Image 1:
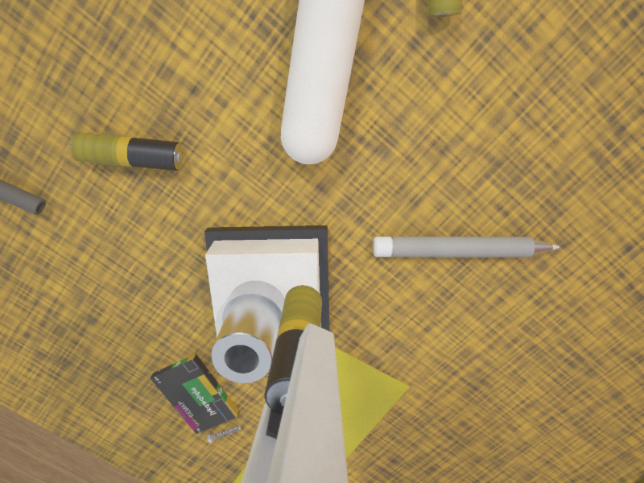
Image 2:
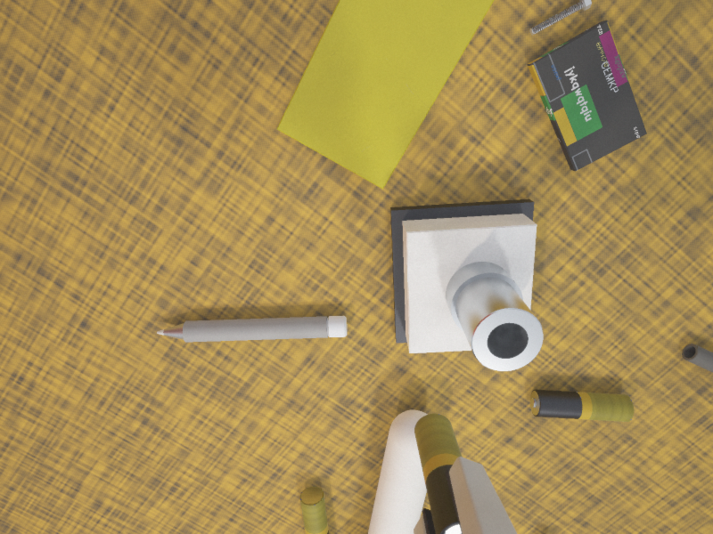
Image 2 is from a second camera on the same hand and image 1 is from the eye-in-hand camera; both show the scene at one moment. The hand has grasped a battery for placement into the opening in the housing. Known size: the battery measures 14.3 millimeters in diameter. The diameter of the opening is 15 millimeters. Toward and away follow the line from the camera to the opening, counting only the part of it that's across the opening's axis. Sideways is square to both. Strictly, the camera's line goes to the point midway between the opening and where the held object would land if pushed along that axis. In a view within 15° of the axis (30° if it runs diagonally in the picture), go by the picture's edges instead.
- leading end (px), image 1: (303, 300)
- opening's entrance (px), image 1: (241, 359)
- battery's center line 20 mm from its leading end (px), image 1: (298, 332)
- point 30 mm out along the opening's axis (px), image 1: (226, 411)
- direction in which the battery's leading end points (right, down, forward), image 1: [0.05, -0.42, 0.90]
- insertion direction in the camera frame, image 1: [0.03, -0.38, 0.92]
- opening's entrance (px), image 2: (507, 341)
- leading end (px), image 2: (433, 429)
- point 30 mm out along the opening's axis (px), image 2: (536, 389)
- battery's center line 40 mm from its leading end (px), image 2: (455, 513)
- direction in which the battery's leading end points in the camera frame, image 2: [-0.01, -0.31, 0.95]
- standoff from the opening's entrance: 6.7 mm
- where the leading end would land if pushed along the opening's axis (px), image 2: (430, 417)
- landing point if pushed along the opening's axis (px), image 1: (304, 291)

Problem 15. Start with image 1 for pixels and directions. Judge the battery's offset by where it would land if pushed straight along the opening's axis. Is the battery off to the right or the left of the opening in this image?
The right

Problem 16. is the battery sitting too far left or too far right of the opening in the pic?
too far right

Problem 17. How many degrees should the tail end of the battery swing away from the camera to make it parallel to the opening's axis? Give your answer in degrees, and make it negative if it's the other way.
-3

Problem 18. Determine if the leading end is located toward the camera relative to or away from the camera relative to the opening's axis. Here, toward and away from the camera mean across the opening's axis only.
toward

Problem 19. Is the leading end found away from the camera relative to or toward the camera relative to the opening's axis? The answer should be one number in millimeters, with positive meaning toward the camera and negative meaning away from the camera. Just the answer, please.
38.5

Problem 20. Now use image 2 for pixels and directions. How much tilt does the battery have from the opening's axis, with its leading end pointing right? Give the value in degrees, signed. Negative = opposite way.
-2
